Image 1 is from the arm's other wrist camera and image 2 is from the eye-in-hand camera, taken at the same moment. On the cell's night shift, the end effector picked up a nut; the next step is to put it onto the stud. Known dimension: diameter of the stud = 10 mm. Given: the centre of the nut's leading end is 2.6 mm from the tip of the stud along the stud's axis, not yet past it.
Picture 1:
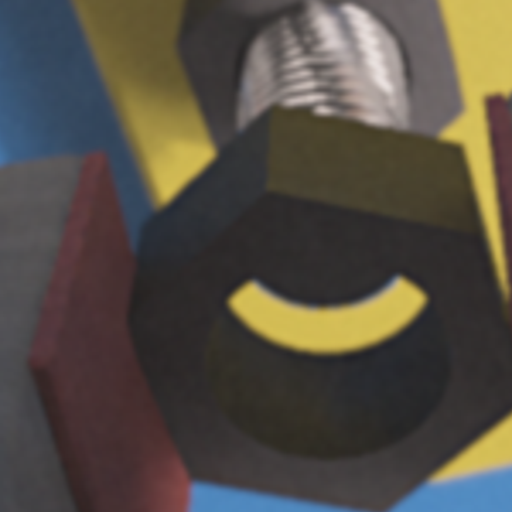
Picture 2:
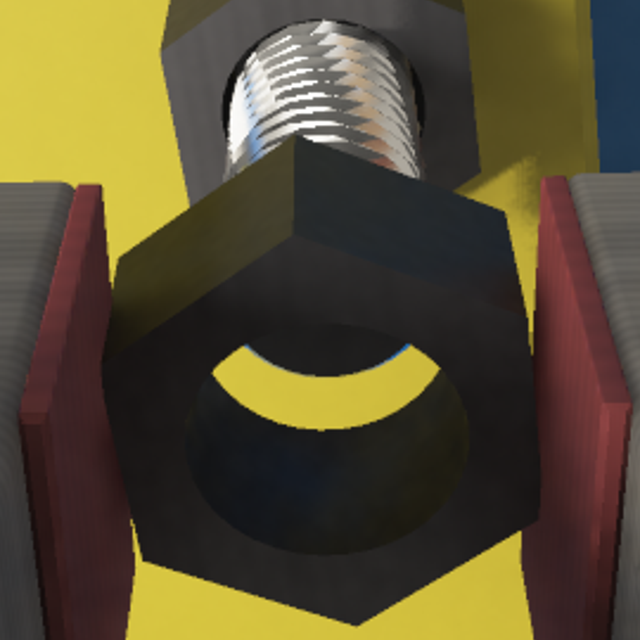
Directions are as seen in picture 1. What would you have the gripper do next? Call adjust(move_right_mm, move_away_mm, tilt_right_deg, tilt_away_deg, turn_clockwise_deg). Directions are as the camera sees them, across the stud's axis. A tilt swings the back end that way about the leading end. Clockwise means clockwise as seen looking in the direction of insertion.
adjust(-0.1, 0.2, 0, 0, 0)
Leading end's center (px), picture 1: (327, 260)
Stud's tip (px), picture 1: (325, 236)
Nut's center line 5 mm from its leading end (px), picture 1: (328, 318)
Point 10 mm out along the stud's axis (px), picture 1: (326, 353)
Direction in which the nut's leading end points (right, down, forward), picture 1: [-0.02, -0.49, 0.87]
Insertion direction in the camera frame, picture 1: [-0.02, -0.49, 0.87]
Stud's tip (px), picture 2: (327, 290)
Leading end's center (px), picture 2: (325, 325)
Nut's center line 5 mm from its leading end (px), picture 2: (326, 392)
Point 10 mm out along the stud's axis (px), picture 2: (329, 424)
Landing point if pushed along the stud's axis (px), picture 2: (324, 294)
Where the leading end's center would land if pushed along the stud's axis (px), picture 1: (326, 232)
